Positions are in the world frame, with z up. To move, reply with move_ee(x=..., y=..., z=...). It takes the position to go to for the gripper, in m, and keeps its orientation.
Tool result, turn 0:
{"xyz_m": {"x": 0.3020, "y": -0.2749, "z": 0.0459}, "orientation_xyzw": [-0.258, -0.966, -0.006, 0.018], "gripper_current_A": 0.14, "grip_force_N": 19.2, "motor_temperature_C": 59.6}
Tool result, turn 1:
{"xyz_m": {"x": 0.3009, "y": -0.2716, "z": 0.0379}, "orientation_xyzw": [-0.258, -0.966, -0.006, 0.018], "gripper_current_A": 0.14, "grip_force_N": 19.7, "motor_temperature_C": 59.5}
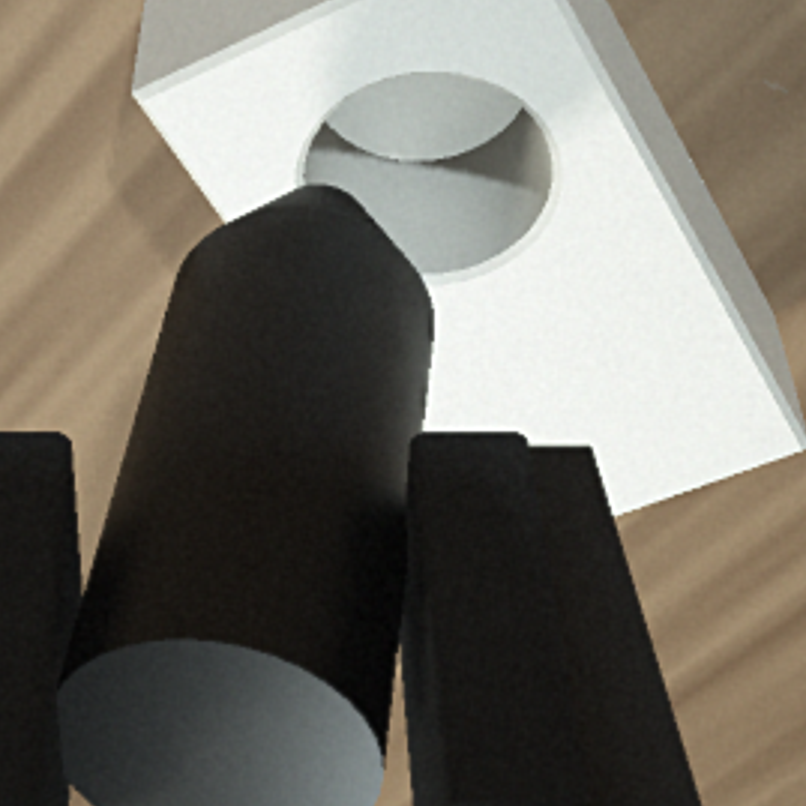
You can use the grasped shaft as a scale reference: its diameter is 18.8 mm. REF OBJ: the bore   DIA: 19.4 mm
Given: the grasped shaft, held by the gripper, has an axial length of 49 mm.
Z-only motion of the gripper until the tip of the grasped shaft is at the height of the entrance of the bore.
move_ee(x=0.3009, y=-0.2716, z=0.0320)
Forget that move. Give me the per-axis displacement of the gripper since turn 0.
{"x": -0.0011, "y": 0.0033, "z": -0.0080}
